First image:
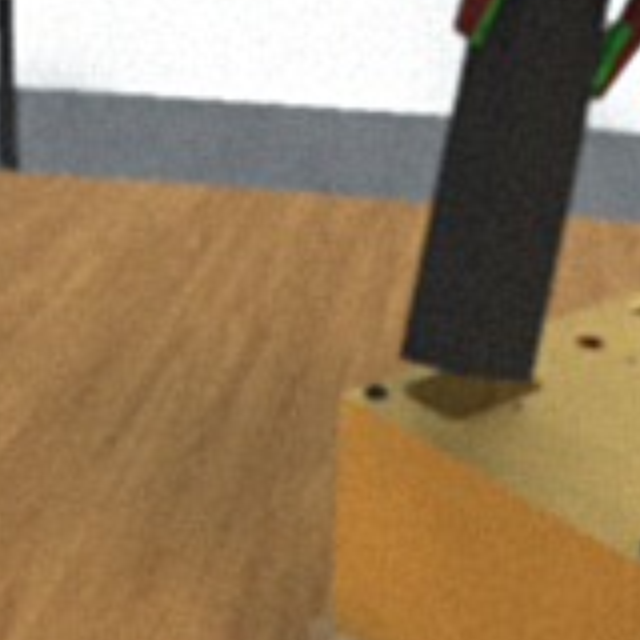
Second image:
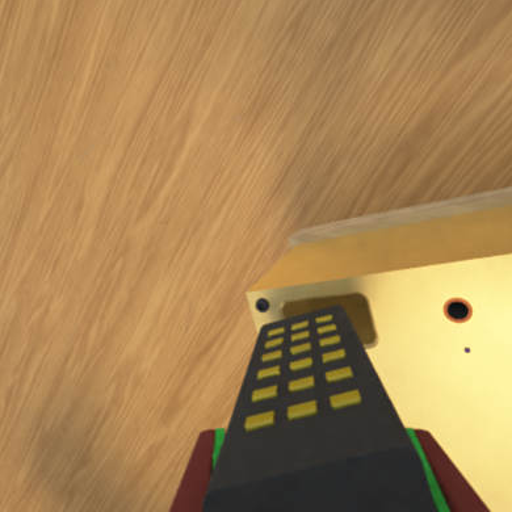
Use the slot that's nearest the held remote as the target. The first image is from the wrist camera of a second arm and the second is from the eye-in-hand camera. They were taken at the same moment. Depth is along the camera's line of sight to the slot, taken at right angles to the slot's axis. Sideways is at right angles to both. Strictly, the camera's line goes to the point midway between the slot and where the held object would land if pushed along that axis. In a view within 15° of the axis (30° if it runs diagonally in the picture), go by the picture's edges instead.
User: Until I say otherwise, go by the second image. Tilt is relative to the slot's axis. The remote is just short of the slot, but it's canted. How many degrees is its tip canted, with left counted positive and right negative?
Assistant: +9°
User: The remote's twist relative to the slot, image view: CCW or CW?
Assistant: CCW
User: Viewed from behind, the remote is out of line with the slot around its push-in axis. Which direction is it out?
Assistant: Counterclockwise
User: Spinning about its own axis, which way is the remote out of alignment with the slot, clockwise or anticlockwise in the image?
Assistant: It's out anticlockwise.
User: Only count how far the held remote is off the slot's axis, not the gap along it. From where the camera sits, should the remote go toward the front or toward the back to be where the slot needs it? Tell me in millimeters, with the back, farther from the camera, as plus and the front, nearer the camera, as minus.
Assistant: -6 mm
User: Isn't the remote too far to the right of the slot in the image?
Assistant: No
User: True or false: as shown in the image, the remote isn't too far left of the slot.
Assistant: False
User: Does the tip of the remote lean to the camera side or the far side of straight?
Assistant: It leans to the far side, by 19°.
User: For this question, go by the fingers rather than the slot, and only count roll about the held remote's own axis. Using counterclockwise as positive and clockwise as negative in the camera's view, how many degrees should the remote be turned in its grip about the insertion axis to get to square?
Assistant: -16°
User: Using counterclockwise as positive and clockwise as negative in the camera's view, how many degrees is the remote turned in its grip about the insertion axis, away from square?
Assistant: +16°
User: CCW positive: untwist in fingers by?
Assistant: -16°
